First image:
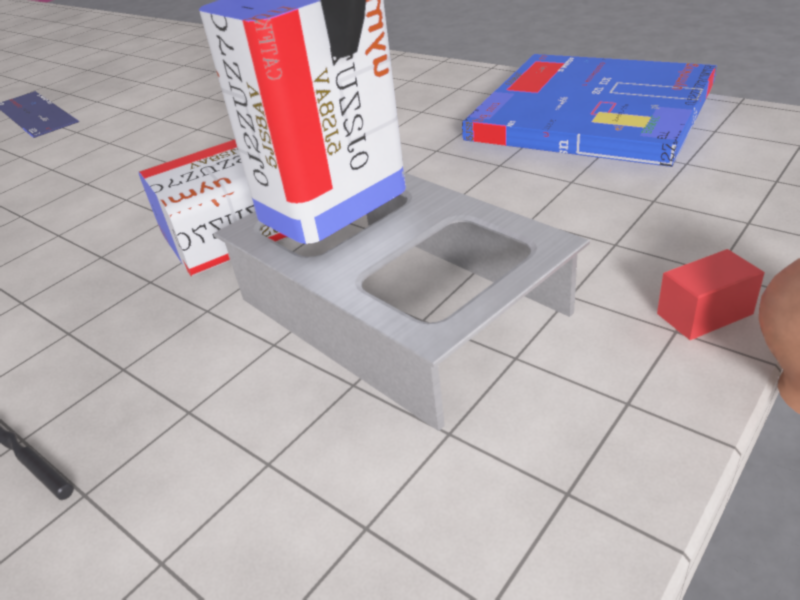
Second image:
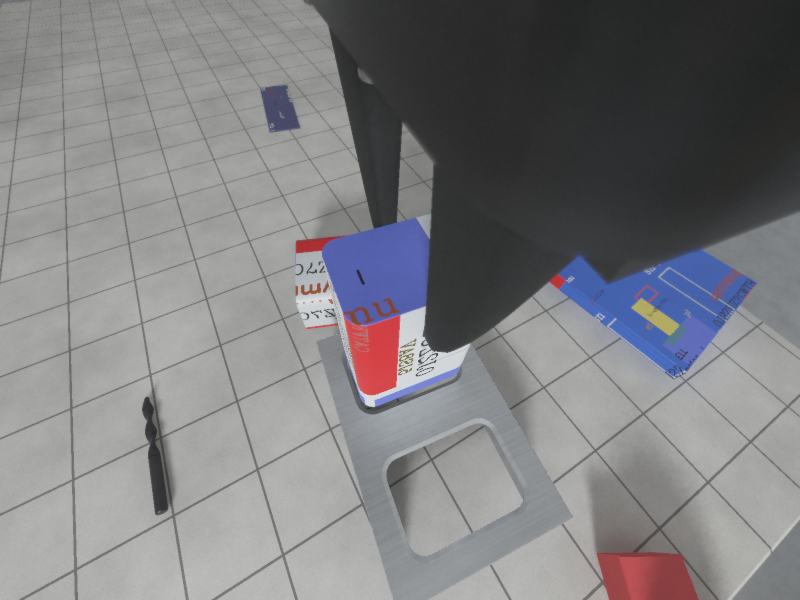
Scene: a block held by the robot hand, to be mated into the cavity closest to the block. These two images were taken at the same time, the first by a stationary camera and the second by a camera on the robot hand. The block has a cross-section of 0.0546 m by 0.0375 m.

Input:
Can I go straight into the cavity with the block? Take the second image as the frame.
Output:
Yes. It's lined up and straight, so push it straight in.
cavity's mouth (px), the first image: (333, 211)
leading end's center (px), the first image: (332, 201)
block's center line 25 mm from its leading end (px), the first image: (321, 144)
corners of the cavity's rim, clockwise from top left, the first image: (251, 227), (353, 172), (414, 196), (309, 259)
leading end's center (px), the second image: (402, 358)
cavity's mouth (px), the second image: (401, 361)
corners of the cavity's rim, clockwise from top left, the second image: (341, 348), (432, 317), (463, 375), (364, 414)
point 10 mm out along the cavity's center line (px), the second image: (402, 353)
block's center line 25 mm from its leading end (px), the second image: (404, 336)
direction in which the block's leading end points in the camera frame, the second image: [-0.03, 0.57, 0.82]
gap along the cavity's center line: 4.6 mm
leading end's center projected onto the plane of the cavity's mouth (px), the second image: (401, 361)
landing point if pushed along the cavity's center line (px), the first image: (334, 211)
